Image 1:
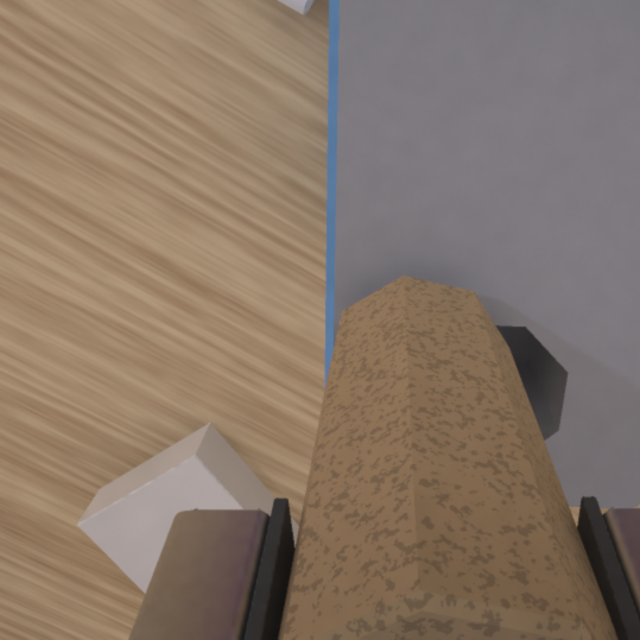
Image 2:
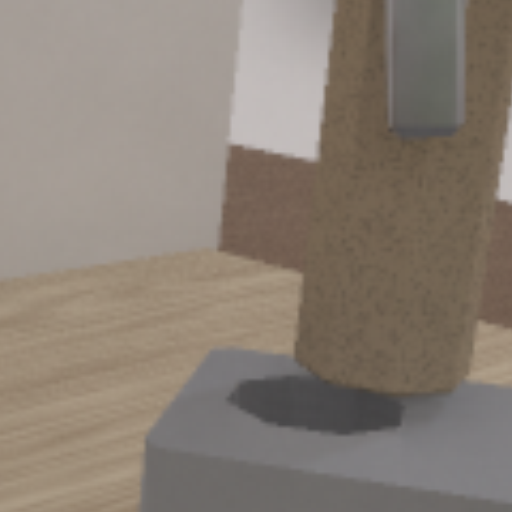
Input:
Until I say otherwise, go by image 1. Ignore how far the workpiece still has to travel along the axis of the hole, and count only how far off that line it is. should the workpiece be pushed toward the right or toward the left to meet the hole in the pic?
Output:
toward the right
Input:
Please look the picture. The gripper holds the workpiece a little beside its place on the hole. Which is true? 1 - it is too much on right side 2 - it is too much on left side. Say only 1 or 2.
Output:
2
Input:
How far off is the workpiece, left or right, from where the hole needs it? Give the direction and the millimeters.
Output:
8.4 mm left
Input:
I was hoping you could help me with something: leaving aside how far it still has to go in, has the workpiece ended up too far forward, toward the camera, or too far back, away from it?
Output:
forward
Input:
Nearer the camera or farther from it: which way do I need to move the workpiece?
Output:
Farther from it.
